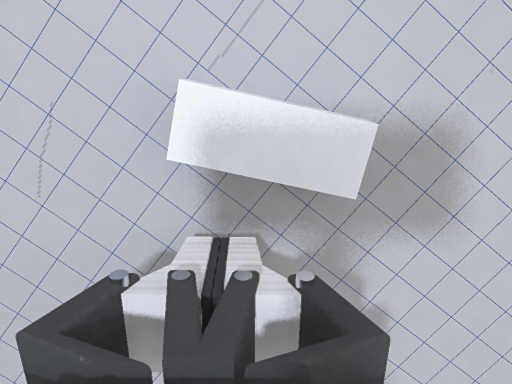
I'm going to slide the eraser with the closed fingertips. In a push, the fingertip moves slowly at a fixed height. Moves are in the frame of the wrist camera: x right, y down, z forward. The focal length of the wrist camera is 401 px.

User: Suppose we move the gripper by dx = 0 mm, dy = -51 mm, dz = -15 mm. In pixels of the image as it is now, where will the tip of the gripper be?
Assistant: [218, 98]

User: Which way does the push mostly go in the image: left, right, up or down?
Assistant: up

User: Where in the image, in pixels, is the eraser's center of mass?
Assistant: [270, 138]

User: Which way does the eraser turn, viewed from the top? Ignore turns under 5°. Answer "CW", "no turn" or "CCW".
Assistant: CW
